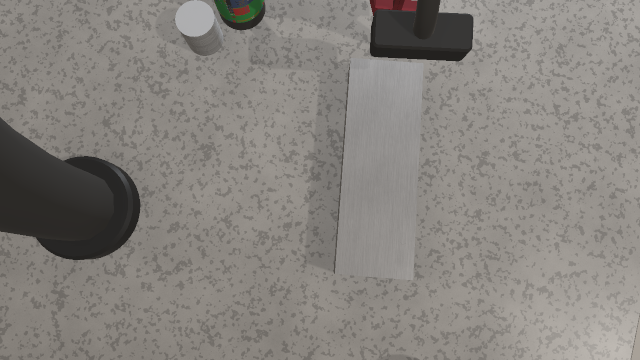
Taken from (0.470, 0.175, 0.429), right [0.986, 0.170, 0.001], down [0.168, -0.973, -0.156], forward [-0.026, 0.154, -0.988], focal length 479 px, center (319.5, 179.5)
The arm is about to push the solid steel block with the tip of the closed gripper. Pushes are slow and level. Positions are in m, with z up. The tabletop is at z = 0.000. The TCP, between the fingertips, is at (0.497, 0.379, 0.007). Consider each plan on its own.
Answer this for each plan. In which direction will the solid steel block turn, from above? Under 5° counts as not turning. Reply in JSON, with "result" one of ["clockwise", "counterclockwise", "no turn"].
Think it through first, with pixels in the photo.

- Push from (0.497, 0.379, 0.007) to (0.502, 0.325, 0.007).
Center of mass: (378, 168)
Path: (385, 42) to (381, 97)
The line of the push goes through the center of mass.
That leaves almost no lever to turn it.
Answer: {"result": "no turn"}

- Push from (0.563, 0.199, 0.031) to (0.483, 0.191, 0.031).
Center of mass: (378, 168)
Path: (436, 246) to (338, 238)
Looking along the push, its line passes 0.063 m left of the center of mass.
Pushing on the left turns it clockwise.
Answer: {"result": "clockwise"}

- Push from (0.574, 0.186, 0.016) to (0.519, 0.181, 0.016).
Center of mass: (378, 168)
Path: (442, 263) to (377, 257)
Looking along the push, its line passes 0.077 m left of the center of mass.
Pushing on the left turns it clockwise.
Answer: {"result": "clockwise"}

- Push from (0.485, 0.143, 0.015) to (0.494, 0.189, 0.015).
Center of mass: (378, 168)
Path: (330, 296) to (350, 243)
Looking along the push, its line passes 0.001 m right of the center of mass.
That leaves almost no lever to turn it.
Answer: {"result": "no turn"}

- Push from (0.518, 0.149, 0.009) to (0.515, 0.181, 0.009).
Center of mass: (378, 168)
Path: (370, 295) to (372, 257)
Looking along the push, its line passes 0.001 m right of the center of mass.
That leaves almost no lever to turn it.
Answer: {"result": "no turn"}

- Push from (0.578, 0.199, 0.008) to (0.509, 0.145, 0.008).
Center of mass: (378, 168)
Path: (446, 249) to (358, 298)
Looking along the push, its line passes 0.089 m left of the center of mass.
Pushing on the left turns it clockwise.
Answer: {"result": "clockwise"}

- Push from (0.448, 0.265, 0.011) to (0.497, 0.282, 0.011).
Center of mass: (378, 168)
Path: (312, 150) to (369, 141)
Looking along the push, its line passes 0.026 m left of the center of mass.
Pushing on the left turns it clockwise.
Answer: {"result": "clockwise"}

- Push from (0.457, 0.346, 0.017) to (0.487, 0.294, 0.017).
Center of mass: (378, 168)
Path: (337, 64) to (360, 124)
The line of the push goes through the center of mass.
The fingertip meets that side 65° from head-on, so it slides along it, and the force ends up left of the center of mass.
That turns it clockwise.
Answer: {"result": "clockwise"}
